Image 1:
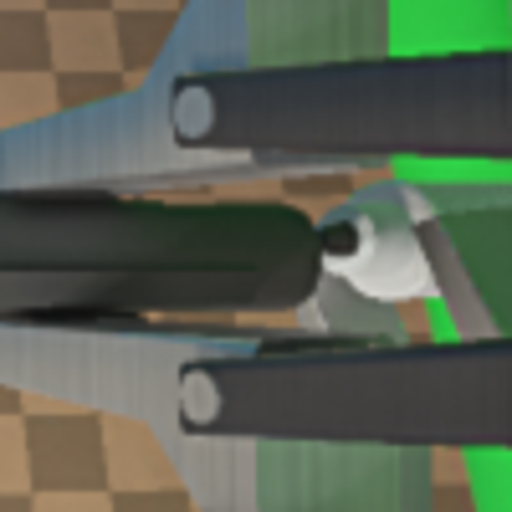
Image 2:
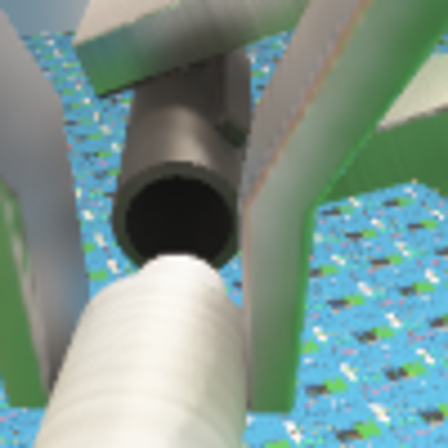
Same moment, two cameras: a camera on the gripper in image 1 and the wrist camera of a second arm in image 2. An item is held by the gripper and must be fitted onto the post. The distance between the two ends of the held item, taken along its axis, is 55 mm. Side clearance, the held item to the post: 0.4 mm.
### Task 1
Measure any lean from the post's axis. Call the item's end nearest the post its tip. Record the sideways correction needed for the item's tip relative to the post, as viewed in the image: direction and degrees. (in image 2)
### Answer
Left, 5°

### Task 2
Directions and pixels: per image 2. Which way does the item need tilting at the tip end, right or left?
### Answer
Left

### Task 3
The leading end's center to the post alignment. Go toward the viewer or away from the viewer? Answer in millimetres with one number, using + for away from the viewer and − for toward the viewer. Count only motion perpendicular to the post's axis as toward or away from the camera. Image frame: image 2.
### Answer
1.3

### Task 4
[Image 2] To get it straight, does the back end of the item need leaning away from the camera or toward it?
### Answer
Toward the camera

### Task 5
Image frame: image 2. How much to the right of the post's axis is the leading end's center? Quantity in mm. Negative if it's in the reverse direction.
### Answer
-1.9

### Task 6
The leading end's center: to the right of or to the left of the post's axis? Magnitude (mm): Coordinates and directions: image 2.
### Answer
left, 1.9 mm
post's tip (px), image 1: [316, 240]
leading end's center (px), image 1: [282, 257]
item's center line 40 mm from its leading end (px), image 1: [13, 256]
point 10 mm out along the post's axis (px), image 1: [262, 241]
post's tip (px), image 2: [187, 266]
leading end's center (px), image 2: [179, 223]
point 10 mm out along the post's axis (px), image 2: [199, 216]
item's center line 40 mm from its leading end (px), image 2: [188, 87]
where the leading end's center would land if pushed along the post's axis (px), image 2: [171, 251]
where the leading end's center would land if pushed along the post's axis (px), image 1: [311, 256]

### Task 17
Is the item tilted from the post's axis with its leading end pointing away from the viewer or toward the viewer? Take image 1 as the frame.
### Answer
toward

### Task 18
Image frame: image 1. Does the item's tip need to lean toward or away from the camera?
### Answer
It needs to lean away from the camera.
